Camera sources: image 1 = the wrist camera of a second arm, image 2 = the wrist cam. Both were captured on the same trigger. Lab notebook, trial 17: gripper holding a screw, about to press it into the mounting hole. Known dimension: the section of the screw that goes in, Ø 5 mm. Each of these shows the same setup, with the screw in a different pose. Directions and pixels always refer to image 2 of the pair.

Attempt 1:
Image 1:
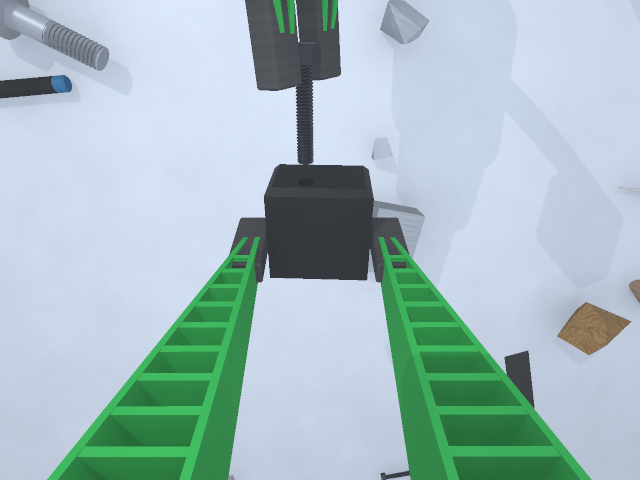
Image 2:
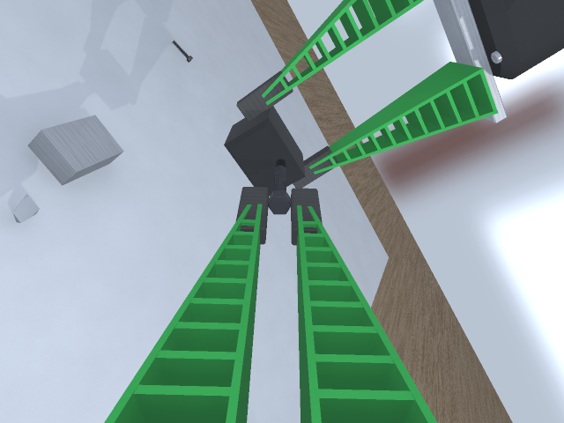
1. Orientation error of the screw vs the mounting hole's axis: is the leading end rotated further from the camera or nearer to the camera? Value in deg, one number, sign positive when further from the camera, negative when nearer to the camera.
0
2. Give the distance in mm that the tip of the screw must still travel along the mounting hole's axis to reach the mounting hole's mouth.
6.6 mm

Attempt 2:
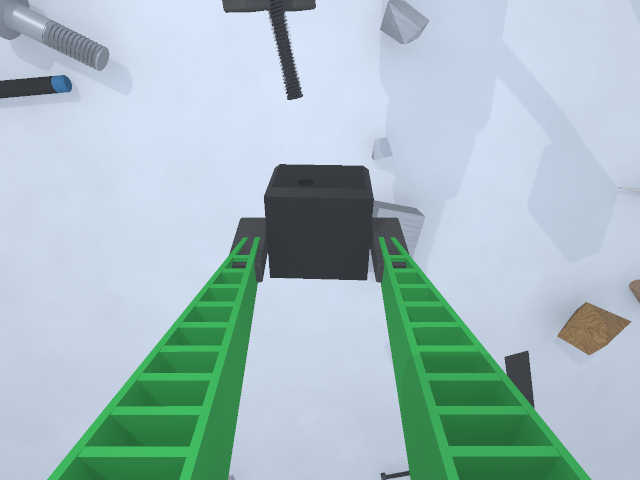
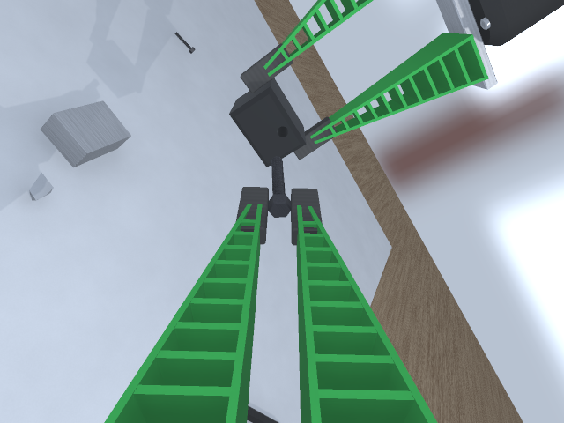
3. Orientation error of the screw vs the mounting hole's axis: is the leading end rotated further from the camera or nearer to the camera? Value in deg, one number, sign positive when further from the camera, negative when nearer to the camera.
-12
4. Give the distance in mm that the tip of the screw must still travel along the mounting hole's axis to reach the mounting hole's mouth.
23.9 mm

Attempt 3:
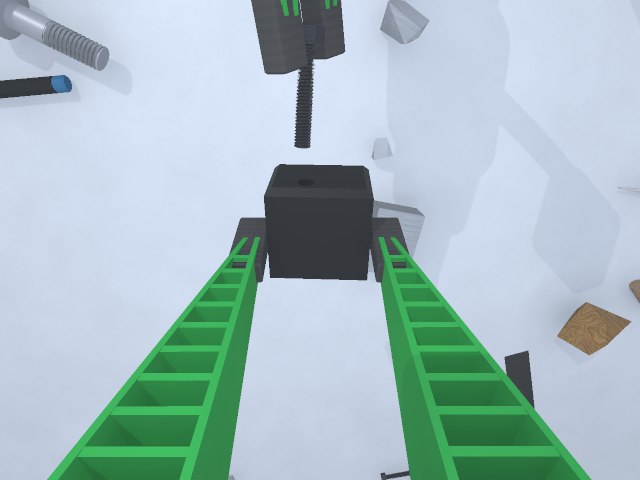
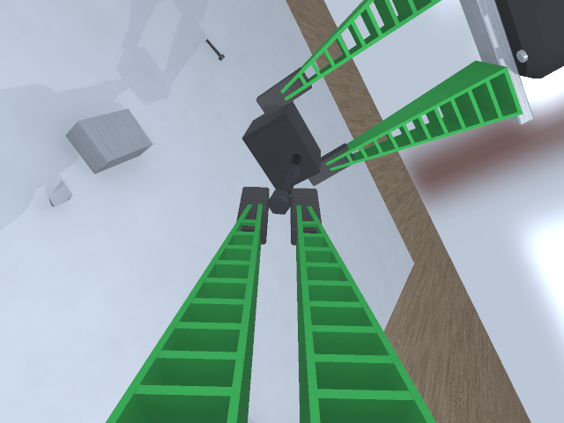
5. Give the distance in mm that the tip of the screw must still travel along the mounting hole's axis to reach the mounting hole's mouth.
11.0 mm

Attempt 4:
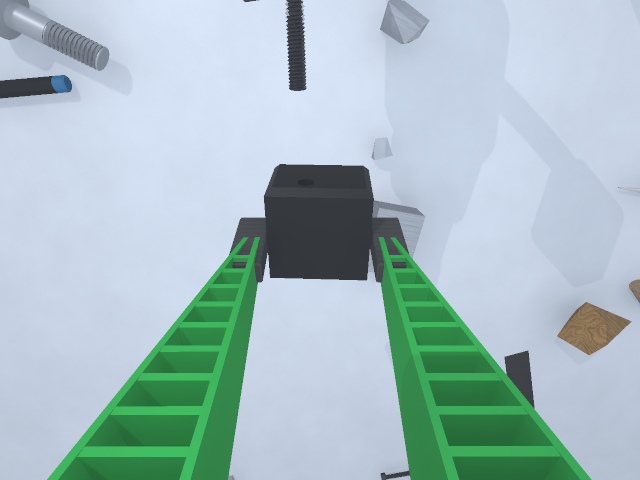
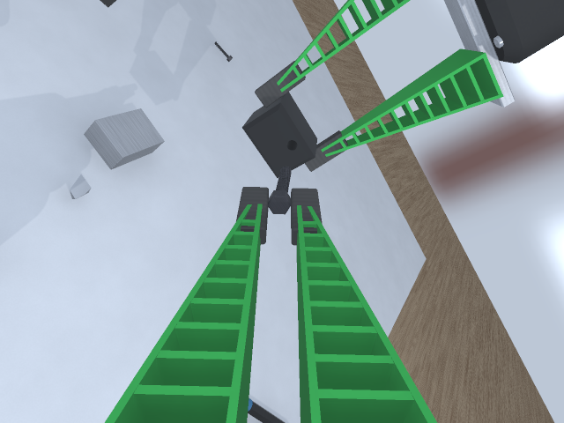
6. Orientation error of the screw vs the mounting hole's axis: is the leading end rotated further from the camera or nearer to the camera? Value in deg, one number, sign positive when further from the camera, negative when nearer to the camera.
1
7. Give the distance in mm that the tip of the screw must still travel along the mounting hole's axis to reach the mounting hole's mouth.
27.0 mm

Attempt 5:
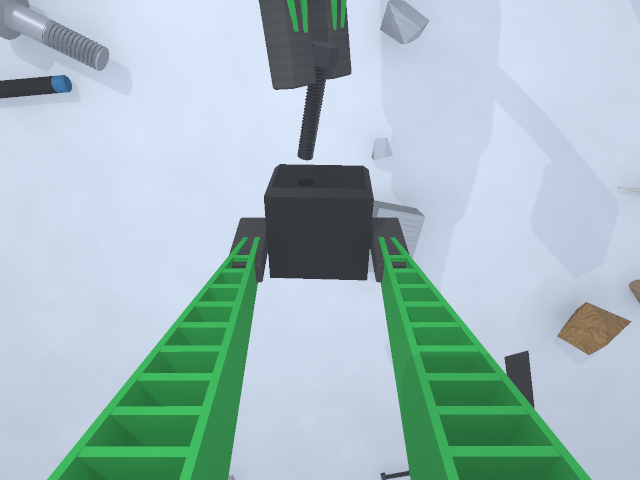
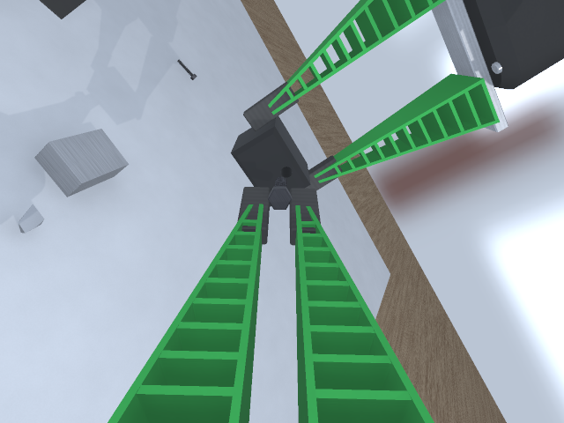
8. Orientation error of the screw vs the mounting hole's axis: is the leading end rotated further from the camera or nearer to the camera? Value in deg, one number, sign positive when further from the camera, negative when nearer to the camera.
11
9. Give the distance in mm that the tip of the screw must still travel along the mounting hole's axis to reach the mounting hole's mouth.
7.0 mm
